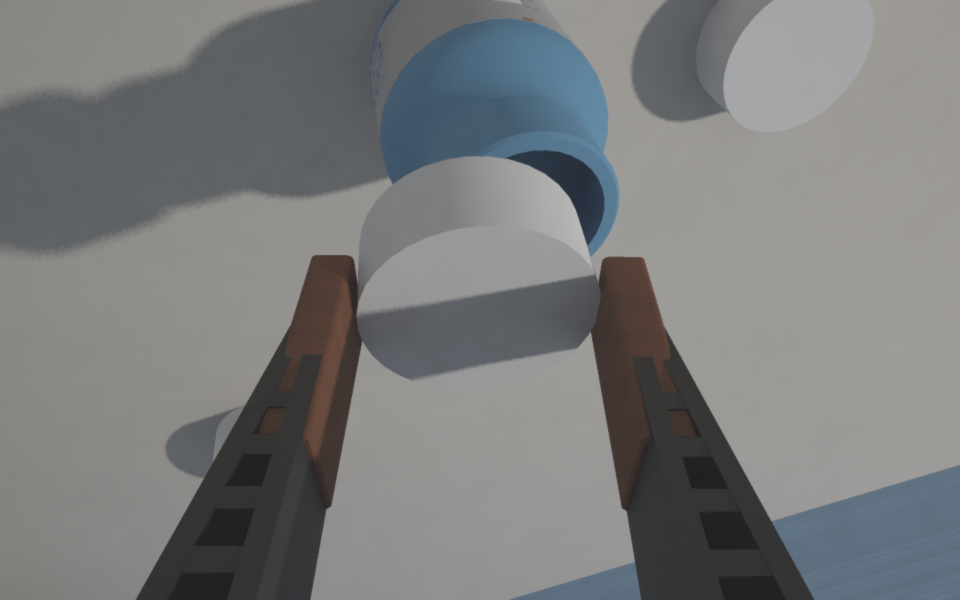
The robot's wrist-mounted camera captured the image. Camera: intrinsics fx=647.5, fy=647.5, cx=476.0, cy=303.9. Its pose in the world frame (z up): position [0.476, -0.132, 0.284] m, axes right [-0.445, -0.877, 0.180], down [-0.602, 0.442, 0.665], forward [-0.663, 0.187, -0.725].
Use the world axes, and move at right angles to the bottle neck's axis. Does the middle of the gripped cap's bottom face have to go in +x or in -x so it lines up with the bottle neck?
-x
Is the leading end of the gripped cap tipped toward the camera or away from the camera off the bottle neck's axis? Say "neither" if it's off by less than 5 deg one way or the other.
neither
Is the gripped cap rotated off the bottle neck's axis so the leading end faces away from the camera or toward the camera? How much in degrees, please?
toward, 3 deg
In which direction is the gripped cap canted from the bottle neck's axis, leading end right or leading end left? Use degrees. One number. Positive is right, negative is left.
6
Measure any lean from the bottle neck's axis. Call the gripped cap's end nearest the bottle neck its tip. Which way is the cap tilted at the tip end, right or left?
Right
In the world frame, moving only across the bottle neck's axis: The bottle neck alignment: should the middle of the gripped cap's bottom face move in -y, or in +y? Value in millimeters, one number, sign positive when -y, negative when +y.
13
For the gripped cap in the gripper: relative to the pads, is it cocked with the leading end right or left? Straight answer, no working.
left
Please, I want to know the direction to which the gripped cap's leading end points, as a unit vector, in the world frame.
[0.04, -0.11, -0.99]
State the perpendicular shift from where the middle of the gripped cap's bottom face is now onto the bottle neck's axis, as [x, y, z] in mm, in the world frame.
[-4.0, -13.3, 0.0]
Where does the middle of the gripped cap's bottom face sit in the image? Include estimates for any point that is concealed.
[470, 248]
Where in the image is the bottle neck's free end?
[529, 220]
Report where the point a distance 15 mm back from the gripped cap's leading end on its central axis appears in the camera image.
[477, 300]
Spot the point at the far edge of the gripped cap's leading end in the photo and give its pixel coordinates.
[498, 315]
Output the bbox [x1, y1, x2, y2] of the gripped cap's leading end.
[359, 155, 579, 320]
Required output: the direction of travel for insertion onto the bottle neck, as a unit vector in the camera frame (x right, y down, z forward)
[-0.18, -0.67, 0.72]
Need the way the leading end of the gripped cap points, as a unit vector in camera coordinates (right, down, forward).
[-0.10, -0.73, 0.67]
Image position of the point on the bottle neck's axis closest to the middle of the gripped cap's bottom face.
[534, 231]
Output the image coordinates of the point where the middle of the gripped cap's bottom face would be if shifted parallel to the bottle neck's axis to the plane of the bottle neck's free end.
[467, 236]
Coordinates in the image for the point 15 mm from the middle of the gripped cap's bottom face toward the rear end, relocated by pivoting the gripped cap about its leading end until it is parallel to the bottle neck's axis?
[484, 294]
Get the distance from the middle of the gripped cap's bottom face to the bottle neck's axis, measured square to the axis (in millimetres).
14 mm
